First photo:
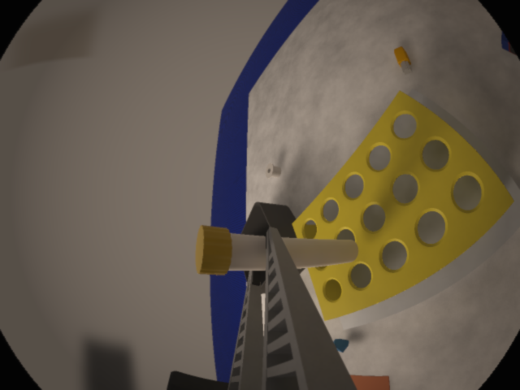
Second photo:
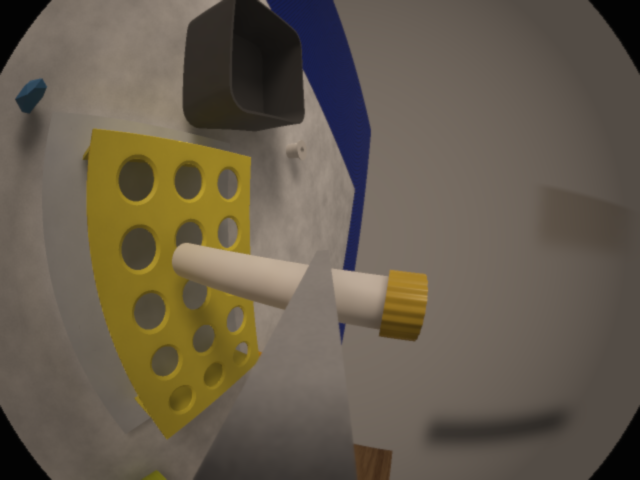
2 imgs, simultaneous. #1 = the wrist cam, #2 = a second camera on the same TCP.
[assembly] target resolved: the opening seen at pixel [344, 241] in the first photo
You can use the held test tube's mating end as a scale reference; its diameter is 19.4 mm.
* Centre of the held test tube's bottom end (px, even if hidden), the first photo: [349, 251]
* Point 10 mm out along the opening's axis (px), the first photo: [338, 241]
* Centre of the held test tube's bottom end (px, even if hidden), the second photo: [184, 259]
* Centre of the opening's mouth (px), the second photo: [191, 239]
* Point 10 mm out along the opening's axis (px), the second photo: [200, 241]
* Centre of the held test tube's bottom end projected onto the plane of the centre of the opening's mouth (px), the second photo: [174, 257]
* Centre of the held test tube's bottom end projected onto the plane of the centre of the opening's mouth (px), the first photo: [357, 249]

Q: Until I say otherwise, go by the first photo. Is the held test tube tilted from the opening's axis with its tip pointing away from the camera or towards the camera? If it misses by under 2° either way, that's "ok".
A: ok

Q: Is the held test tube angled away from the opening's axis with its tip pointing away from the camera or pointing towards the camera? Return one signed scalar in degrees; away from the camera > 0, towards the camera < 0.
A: 1

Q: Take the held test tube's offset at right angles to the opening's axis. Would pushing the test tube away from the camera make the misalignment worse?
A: No

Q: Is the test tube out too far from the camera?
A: No

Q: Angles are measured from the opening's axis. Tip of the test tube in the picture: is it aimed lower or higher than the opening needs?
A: lower

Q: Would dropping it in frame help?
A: No

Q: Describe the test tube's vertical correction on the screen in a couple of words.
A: Move it up

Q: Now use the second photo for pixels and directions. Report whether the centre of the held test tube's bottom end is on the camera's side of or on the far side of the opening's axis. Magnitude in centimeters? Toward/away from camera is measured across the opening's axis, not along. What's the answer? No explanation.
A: Camera's side, 1.1 cm

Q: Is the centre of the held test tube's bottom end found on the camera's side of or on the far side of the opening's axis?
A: Camera's side
